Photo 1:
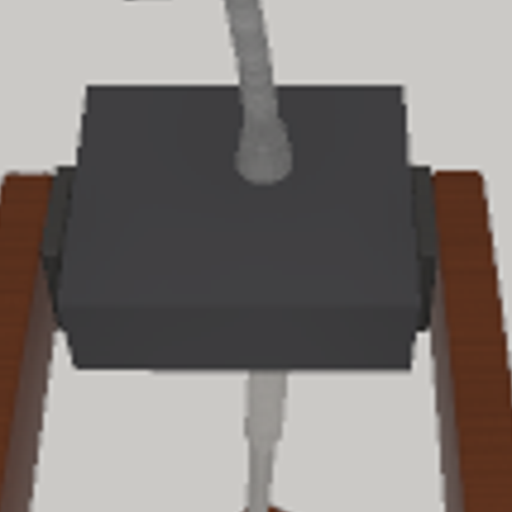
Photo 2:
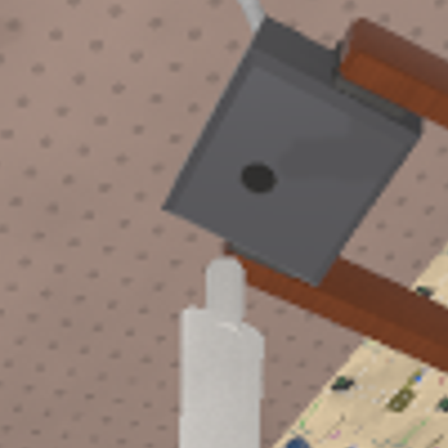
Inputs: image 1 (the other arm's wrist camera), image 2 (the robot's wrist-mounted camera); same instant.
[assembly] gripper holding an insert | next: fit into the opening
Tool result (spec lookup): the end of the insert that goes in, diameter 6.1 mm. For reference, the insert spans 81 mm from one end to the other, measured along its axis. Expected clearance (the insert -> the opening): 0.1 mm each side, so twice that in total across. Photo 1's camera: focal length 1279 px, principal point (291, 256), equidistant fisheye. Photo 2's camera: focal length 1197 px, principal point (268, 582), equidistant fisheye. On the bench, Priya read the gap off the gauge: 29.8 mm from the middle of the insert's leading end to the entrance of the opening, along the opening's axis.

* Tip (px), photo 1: (269, 360)
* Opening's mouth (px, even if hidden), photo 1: (266, 241)
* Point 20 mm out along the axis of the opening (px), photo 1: (268, 324)
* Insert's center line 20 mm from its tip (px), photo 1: (262, 441)
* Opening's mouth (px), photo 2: (258, 179)
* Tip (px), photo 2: (225, 270)
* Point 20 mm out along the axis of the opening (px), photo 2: (236, 238)
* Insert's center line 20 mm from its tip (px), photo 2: (222, 348)
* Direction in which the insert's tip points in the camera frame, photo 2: [-0.01, -0.78, 0.62]
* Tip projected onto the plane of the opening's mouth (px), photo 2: (258, 178)
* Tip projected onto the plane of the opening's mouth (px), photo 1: (265, 242)
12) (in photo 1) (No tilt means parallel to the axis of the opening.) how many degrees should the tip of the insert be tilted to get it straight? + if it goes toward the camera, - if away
+10°
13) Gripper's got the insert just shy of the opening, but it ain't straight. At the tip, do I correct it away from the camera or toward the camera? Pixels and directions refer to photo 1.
Toward
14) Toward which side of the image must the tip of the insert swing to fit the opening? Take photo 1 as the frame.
Left
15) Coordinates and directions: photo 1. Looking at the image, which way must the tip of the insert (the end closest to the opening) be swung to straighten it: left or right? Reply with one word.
left
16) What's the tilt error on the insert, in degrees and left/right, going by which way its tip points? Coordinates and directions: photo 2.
10° left
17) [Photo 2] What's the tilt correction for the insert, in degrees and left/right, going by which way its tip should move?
10° right
